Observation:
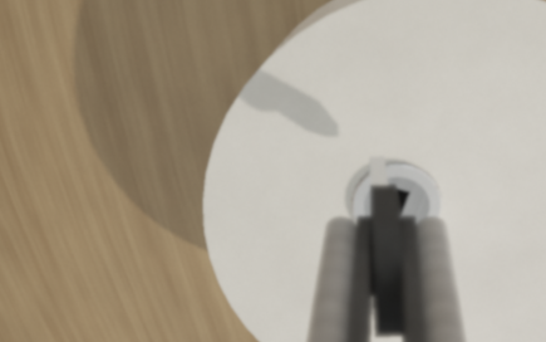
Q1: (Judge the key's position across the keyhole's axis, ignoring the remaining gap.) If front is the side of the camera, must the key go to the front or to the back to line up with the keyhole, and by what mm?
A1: To the back, 11.6 mm.
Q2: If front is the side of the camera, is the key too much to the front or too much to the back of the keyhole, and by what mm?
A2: Too much to the front, 11.6 mm.
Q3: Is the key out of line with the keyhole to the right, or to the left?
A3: left
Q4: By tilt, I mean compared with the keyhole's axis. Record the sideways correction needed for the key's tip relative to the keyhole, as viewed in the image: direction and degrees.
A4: Right, 2°
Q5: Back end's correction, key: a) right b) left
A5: b
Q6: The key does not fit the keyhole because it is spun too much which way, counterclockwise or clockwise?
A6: counterclockwise
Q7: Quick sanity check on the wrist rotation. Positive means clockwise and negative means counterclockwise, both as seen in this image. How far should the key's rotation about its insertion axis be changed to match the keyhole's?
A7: 18°
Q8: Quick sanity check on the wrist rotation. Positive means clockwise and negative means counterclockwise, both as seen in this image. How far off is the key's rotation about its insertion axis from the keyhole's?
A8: -18°
